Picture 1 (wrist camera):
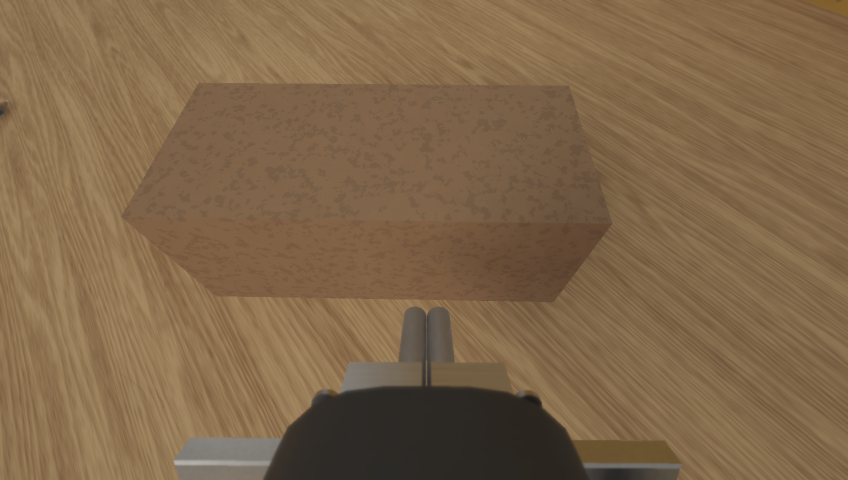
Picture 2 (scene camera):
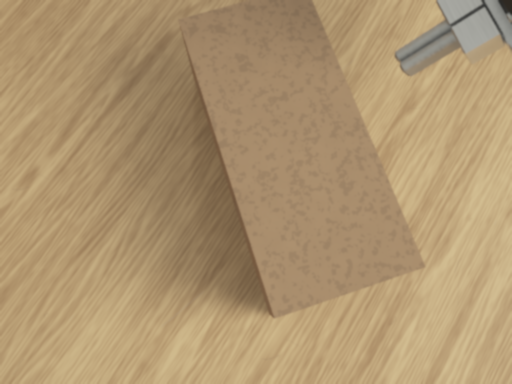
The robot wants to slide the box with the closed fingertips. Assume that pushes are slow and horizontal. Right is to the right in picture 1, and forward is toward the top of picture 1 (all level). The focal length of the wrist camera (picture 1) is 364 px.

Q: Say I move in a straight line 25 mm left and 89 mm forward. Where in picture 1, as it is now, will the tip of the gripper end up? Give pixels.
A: [372, 144]

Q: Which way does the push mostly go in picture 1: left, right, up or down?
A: up

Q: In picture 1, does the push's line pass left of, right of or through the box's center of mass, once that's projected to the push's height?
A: Through it

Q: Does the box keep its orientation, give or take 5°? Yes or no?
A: Yes

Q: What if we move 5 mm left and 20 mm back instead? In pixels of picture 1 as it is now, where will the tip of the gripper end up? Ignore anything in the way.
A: [409, 390]

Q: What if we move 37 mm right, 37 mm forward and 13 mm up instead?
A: [529, 216]
